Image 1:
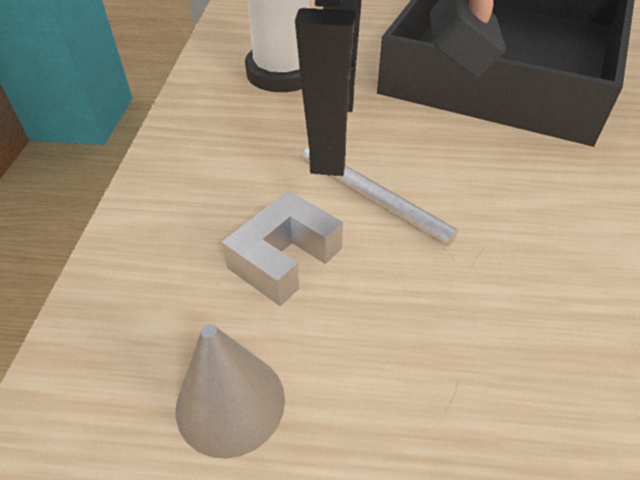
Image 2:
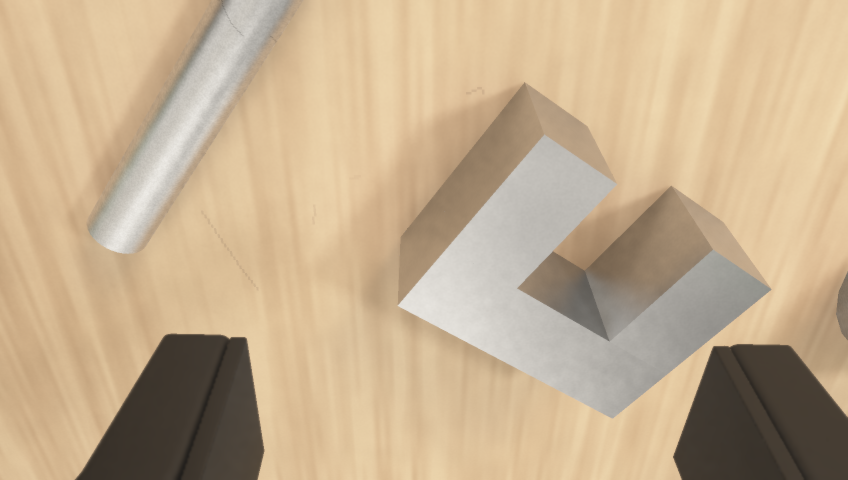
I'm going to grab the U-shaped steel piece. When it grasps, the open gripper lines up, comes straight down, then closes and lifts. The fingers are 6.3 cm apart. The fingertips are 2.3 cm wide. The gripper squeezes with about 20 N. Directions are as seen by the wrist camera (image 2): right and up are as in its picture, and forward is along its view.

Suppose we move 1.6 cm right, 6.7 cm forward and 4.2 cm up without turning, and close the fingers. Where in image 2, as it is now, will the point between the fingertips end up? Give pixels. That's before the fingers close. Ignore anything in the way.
(519, 164)

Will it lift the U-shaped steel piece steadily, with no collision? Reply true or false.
false
